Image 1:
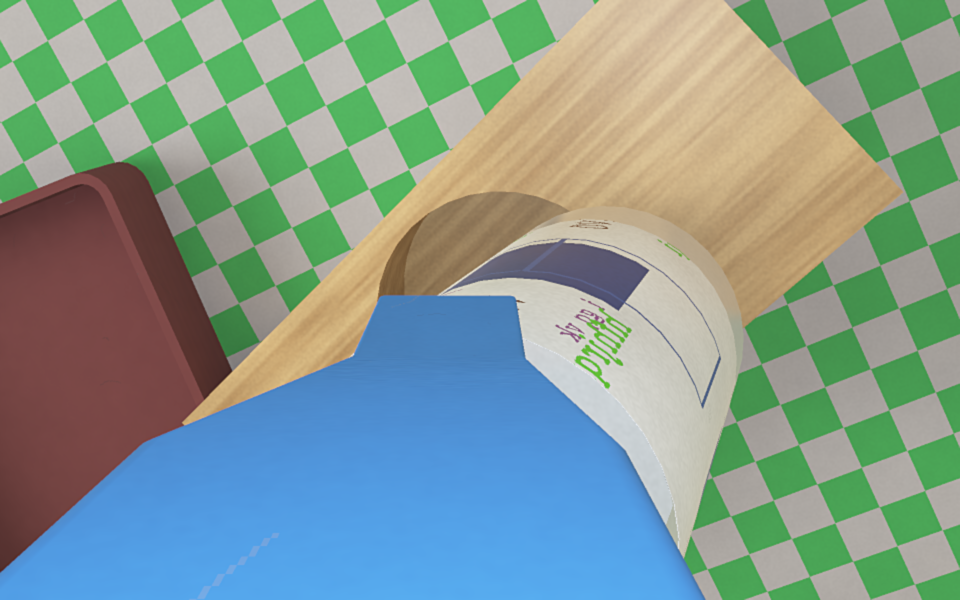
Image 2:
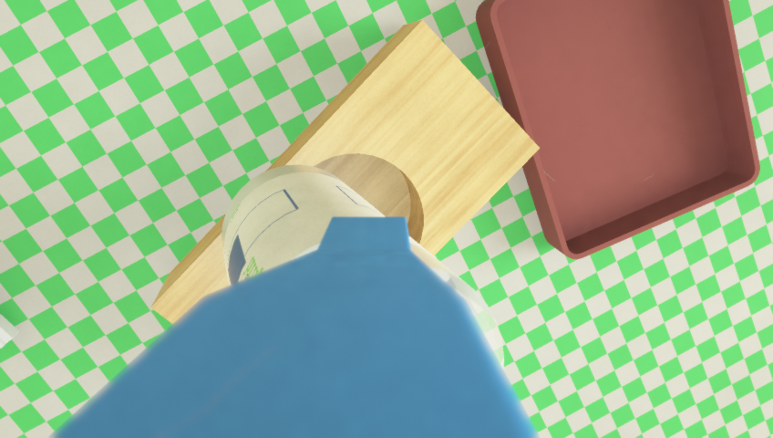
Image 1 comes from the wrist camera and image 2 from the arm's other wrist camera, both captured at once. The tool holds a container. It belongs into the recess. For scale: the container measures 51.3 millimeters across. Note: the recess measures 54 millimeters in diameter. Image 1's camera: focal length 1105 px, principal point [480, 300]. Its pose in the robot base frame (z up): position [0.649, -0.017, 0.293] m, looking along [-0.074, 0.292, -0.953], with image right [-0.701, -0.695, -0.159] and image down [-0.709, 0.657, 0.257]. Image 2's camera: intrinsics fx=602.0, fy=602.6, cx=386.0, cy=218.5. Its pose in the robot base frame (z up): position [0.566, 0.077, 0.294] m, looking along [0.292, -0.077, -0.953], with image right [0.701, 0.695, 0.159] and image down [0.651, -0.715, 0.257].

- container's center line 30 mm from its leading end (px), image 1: [577, 379]
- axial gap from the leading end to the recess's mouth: 7.6 mm
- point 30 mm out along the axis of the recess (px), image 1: [480, 365]
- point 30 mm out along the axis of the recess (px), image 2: [364, 248]
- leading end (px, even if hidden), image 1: [611, 333]
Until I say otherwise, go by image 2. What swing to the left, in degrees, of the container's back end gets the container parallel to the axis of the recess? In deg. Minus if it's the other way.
+9
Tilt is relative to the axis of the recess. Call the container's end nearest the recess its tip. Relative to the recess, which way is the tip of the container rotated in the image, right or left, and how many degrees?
Left, 9 degrees
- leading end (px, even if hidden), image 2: [294, 233]
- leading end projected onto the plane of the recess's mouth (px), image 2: [294, 228]
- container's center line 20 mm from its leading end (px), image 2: [304, 250]
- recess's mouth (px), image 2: [354, 224]
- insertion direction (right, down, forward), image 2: [-0.16, -0.26, 0.95]
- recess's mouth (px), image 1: [503, 320]
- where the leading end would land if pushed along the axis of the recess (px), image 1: [613, 322]
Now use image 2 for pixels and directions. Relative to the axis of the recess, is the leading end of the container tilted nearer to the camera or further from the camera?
nearer
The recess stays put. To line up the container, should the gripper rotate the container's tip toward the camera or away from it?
Rotate the tip 2° away from the camera.
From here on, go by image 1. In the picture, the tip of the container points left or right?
right
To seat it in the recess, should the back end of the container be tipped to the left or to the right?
right
